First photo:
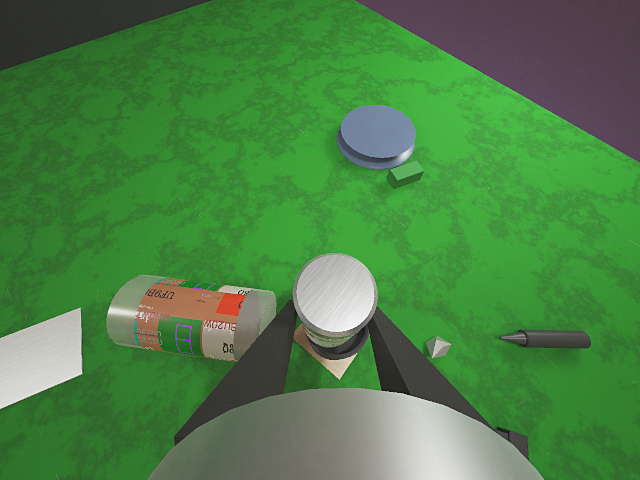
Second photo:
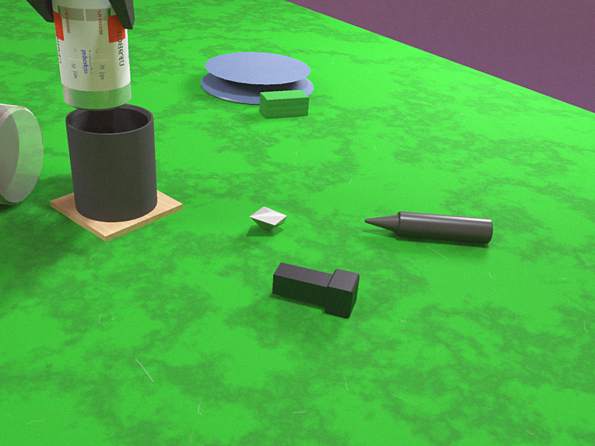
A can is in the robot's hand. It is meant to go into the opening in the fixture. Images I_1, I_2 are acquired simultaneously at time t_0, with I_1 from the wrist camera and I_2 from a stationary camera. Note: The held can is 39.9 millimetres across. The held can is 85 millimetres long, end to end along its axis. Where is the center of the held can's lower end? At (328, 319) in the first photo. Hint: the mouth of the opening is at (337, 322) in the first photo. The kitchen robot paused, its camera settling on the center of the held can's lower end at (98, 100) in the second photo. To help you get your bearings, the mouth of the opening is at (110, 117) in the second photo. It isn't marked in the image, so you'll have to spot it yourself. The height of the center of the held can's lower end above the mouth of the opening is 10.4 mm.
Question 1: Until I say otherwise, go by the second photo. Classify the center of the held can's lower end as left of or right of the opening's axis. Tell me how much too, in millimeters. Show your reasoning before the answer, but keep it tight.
Bottom at (98, 100), opening at (110, 117)
Gap along the axis ≈ 10.4 mm
Pushed straight in, it lands at (99, 116)
Its miss has a component of 10.4 px left
Scale that way ≈ 1.67 px/mm
Offset = 10.4 / 1.67 = 6.2 mm
Final answer: 6.2 mm left

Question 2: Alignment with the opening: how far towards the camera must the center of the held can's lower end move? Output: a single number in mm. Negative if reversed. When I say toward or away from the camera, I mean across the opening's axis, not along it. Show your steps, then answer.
Bottom at (98, 100), opening at (110, 117)
Gap along the axis ≈ 10.4 mm
Pushed straight in, it lands at (99, 116)
Its miss has a component of 1.9 px away from the camera
Scale that way ≈ 0.59 px/mm
Offset = 1.9 / 0.59 = 3.2 mm
Final answer: +3.2

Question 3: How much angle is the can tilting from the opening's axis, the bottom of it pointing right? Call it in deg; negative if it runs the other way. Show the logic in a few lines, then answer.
Bottom at (98, 100)
50 mm back along its center line: (90, 17)
If it were straight, that would be at (90, 17)
The difference has a component of 0.0 px right
At about 1.81 px/mm, that's 0.0 / 1.81 = 0.0 mm
Its top leans asin(0.0 / 50) = 0° that way
Final answer: 0
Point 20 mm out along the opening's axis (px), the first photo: (338, 318)
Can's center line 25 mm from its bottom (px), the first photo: (330, 313)
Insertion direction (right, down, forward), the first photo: [0.00, 0.44, 0.90]
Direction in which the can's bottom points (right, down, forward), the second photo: [-0.07, 0.86, 0.50]
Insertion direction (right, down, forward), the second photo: [-0.07, 0.86, 0.50]
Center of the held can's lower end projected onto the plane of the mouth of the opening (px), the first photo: (328, 321)
